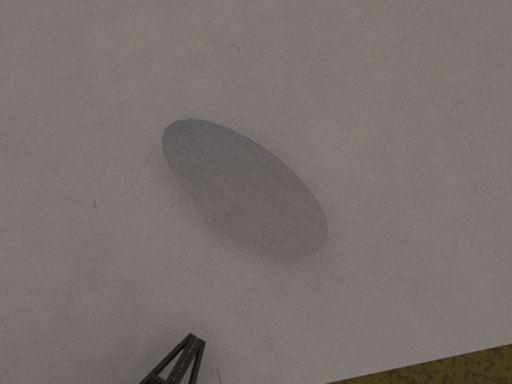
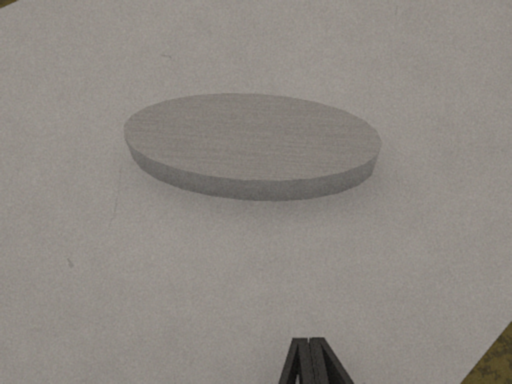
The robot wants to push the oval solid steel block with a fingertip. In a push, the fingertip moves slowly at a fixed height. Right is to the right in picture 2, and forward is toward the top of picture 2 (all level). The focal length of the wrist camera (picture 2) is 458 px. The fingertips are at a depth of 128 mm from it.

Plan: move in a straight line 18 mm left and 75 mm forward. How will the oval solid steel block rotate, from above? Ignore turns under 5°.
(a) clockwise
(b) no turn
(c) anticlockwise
b
